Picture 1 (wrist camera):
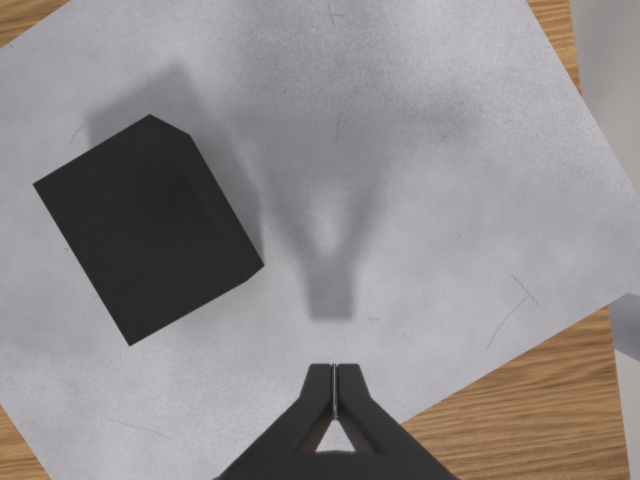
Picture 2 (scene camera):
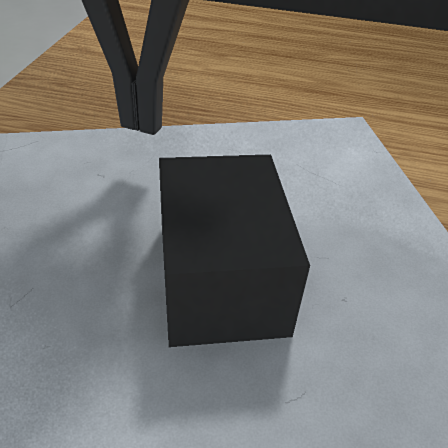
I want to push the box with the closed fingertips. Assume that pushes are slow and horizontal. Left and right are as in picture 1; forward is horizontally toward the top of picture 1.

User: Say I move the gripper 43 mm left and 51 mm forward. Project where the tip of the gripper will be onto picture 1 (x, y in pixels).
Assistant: [221, 243]

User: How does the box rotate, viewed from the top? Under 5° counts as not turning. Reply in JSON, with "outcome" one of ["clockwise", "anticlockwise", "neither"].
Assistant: {"outcome": "anticlockwise"}

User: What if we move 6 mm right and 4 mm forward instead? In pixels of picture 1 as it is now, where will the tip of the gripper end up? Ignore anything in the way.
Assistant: [349, 365]

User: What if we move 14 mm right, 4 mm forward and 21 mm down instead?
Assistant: [365, 347]
